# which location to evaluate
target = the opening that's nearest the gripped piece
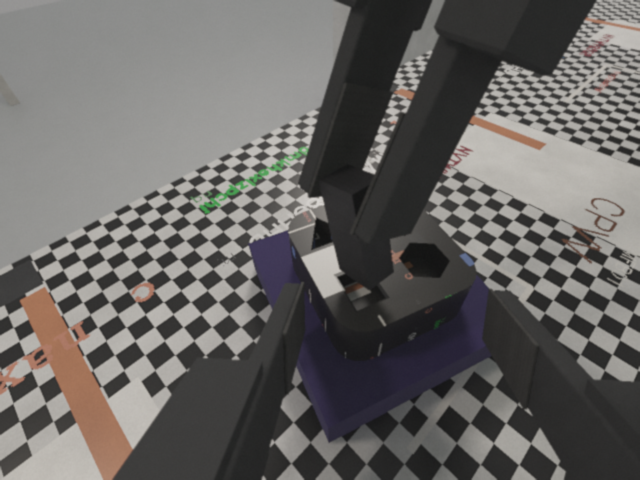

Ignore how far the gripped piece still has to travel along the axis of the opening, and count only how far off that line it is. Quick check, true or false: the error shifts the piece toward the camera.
False

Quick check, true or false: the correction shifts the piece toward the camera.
True

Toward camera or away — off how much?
0.9 mm away from the camera.

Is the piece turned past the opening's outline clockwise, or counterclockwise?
counterclockwise

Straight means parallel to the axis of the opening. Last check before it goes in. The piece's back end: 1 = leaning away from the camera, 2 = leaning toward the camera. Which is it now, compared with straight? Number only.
1

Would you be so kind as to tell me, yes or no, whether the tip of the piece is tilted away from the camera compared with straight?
No

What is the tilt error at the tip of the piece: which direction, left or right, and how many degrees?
Right, 12.1°

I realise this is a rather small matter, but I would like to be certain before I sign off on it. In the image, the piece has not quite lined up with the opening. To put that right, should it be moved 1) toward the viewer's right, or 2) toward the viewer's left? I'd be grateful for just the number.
2

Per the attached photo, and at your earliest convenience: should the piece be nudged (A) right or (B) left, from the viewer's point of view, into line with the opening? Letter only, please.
B
